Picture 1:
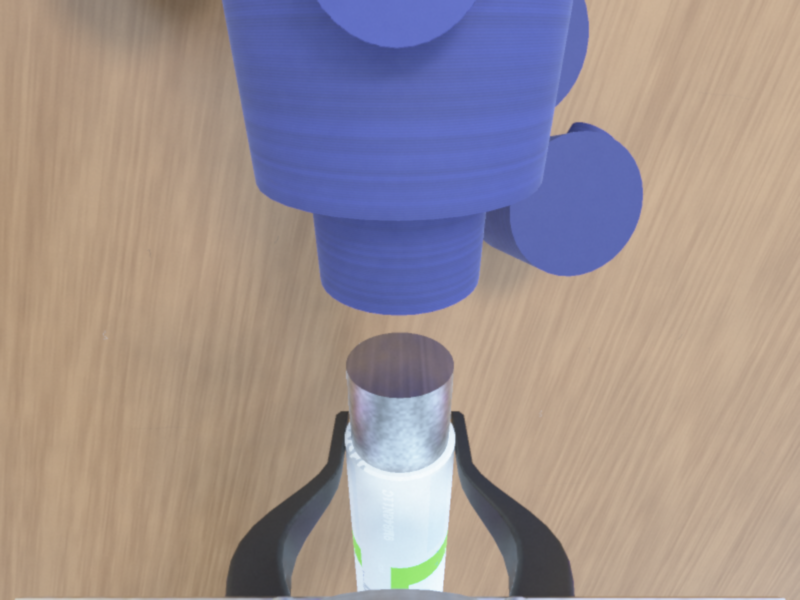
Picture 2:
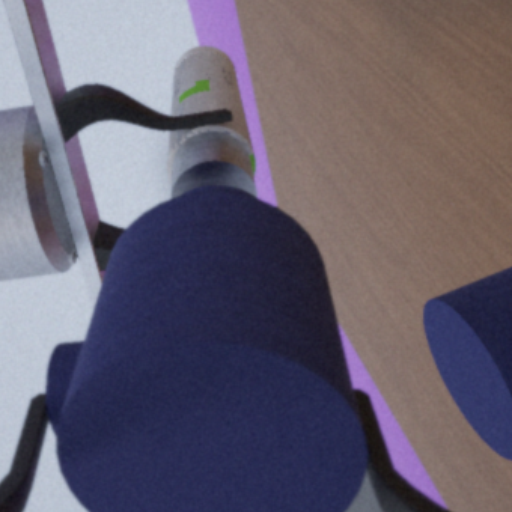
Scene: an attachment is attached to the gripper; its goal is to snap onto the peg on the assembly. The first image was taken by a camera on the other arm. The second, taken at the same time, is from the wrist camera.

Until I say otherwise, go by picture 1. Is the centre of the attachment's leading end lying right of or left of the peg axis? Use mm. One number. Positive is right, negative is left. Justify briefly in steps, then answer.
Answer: Leading end at (399, 272), peg at (400, 361)
Gap along the axis ≈ 23.0 mm
Pushed straight on, it lands at (399, 361)
Its miss has a component of 0.3 px left
Scale that way ≈ 4.27 px/mm
Offset = 0.3 / 4.27 = 0.1 mm
=> -0.1
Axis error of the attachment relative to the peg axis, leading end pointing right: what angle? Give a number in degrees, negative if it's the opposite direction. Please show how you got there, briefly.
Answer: Leading end at (399, 272)
30 mm back along its center line: (398, 117)
If it were straight, that would be at (399, 116)
The difference has a component of 1.0 px left
At about 5.78 px/mm, that's 1.0 / 5.78 = 0.2 mm
Its rear end leans asin(0.2 / 30) = 0° that way
=> 0
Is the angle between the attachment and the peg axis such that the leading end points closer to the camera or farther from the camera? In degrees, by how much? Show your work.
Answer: If it were straight, the attachment would be seen about 65° from end-on
It's seen about 62° from end-on
Its rear end leans 65 - 62 = 3° closer to the camera, so its leading end points farther from the camera
=> 3° farther
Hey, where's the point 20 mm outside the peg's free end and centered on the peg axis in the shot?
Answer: (400, 285)
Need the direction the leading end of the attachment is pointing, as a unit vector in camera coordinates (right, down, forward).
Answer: [0.01, 0.85, 0.53]
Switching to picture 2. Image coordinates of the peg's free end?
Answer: (214, 200)
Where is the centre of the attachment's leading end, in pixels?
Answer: (217, 241)
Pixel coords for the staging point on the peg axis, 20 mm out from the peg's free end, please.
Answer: (216, 235)
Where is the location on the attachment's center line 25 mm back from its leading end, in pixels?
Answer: (214, 299)
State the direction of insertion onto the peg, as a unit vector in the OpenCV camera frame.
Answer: [0.01, -0.47, 0.88]
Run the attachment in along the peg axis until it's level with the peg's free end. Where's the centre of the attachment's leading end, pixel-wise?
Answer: (214, 200)
